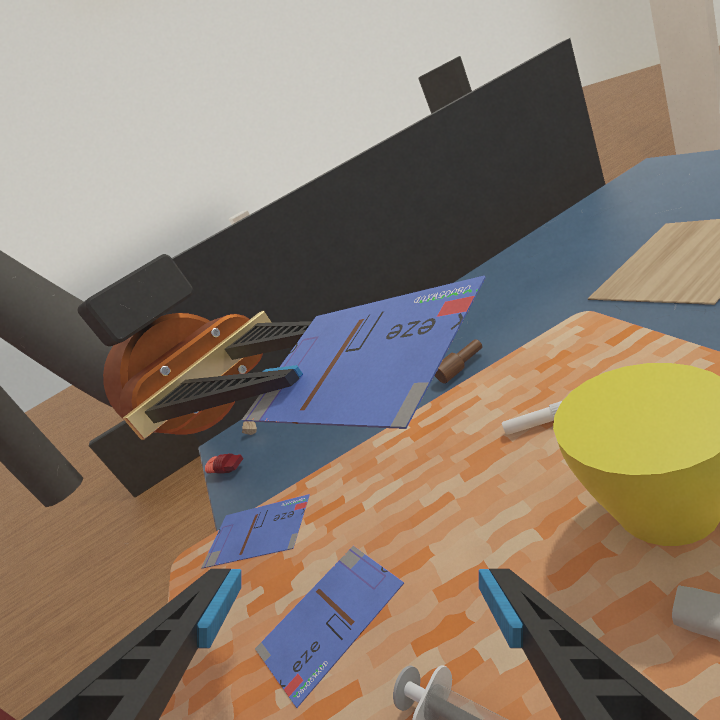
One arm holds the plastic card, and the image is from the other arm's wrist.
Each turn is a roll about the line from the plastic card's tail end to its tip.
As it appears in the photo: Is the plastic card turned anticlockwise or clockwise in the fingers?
Anticlockwise
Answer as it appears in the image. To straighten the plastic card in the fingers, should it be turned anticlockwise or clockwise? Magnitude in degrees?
Clockwise, 12 deg
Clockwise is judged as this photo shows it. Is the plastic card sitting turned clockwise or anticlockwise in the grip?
Anticlockwise
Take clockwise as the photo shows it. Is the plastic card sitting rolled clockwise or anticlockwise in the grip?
Anticlockwise
